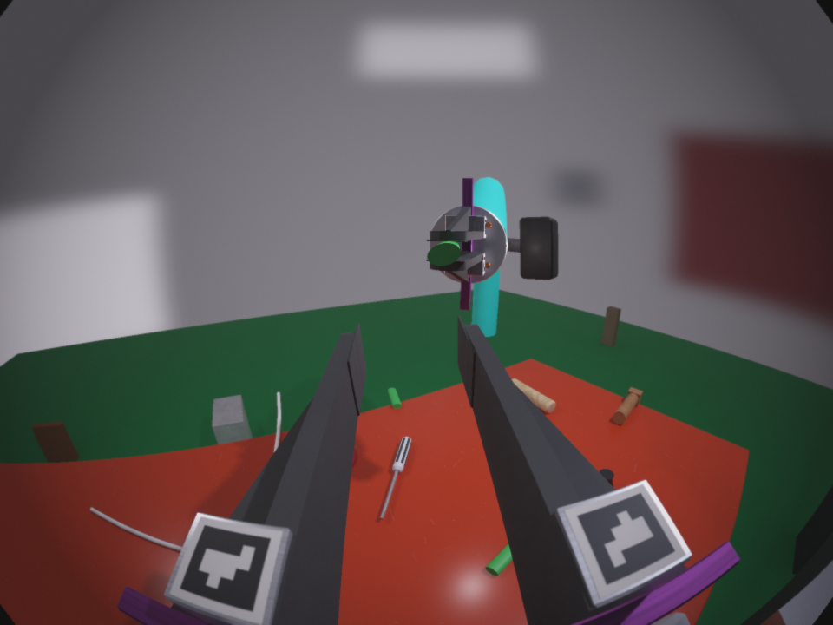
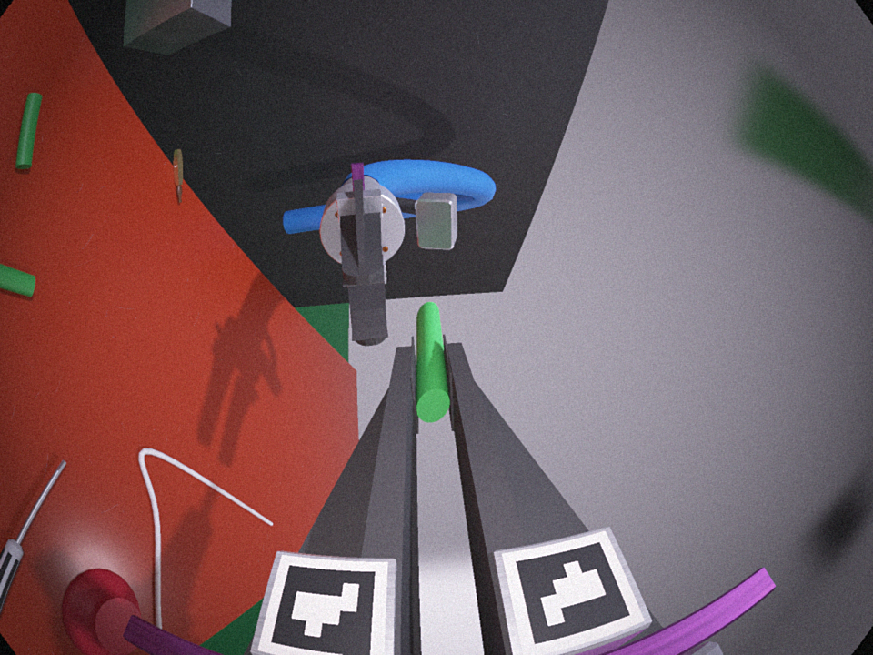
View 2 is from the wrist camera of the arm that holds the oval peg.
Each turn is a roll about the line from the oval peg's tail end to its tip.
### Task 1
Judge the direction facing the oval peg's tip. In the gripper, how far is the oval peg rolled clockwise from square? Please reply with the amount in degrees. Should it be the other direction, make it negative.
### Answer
-15
